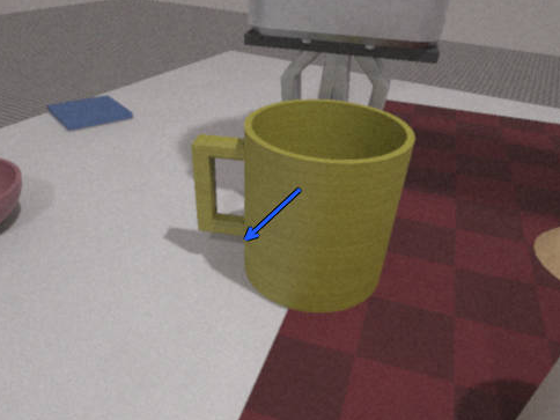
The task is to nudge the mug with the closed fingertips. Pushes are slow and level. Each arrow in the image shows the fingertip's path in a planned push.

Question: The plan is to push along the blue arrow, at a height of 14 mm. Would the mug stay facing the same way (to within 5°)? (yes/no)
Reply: no
